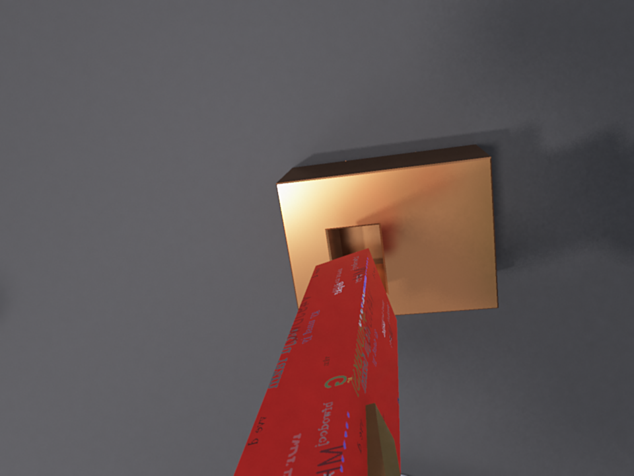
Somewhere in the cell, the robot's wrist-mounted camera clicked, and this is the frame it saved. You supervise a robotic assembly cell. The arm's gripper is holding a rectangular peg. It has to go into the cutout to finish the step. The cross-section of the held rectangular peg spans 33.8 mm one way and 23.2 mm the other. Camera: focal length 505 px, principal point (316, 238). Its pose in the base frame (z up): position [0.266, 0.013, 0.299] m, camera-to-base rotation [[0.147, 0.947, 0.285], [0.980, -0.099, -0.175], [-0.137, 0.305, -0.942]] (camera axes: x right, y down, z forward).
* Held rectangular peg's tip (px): (356, 293)
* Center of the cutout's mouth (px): (357, 262)
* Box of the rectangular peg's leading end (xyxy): [315, 247, 396, 335]
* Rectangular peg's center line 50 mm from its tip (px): (346, 356)
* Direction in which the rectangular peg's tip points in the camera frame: [0.14, -0.31, 0.94]
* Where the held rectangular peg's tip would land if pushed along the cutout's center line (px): (362, 257)
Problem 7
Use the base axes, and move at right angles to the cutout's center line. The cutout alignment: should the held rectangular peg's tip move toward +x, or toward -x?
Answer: +x
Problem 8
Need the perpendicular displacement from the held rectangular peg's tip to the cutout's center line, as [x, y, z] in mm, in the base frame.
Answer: [2.2, -2.6, 0.0]
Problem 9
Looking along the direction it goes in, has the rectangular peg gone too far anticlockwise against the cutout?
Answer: Yes
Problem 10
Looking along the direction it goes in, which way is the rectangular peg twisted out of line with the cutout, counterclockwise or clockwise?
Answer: It's twisted 14° counterclockwise out of line.
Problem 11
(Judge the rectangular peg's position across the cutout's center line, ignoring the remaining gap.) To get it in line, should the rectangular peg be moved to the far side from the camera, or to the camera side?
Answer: To the far side from the camera, 2.9 mm.
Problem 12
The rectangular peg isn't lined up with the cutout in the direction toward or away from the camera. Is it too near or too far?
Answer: Too near
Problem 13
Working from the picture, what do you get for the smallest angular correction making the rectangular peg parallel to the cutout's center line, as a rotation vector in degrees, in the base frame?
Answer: [0, 0, 0]
